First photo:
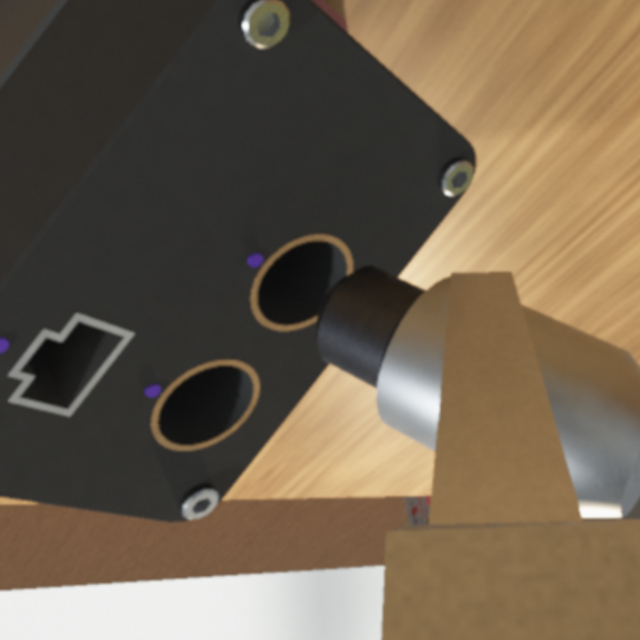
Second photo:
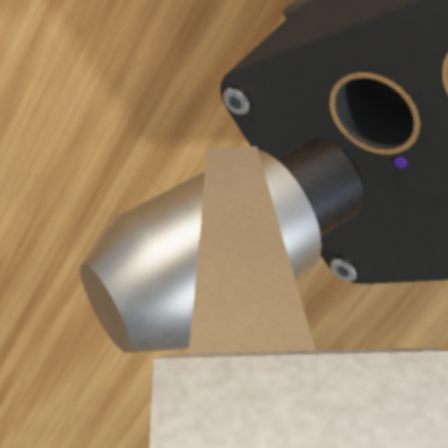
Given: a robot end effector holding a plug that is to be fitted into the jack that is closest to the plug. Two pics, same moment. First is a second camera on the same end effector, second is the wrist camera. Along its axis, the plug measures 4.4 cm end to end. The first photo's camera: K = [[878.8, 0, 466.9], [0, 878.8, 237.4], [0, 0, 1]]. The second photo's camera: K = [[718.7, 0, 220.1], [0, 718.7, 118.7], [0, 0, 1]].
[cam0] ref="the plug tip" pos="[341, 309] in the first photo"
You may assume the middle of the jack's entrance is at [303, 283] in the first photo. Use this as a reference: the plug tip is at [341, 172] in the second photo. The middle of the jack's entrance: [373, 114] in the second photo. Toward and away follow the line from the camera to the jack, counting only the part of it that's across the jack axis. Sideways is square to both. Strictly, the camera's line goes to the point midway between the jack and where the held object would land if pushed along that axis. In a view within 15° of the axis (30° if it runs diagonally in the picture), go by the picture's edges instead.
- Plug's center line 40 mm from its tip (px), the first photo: [614, 444]
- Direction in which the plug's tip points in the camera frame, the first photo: [-0.83, -0.35, 0.43]
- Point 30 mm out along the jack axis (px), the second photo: [286, 226]
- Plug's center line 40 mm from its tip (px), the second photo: [129, 293]
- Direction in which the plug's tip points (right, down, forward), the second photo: [0.80, -0.38, 0.46]
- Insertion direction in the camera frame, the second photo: [0.55, -0.54, 0.64]
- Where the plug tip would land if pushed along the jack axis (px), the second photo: [371, 132]
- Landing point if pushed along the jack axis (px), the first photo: [298, 262]
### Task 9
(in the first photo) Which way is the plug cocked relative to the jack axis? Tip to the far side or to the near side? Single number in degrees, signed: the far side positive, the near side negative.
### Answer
-9
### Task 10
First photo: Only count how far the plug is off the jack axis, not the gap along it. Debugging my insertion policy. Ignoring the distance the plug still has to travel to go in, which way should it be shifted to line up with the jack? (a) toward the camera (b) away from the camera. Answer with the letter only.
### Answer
b
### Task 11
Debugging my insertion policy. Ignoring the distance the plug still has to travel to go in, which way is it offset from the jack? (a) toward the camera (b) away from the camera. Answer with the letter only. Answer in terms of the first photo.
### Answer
a
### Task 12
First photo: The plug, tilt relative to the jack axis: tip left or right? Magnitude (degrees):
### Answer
Left, 18 deg
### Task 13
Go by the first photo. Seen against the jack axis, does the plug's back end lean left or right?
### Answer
Right
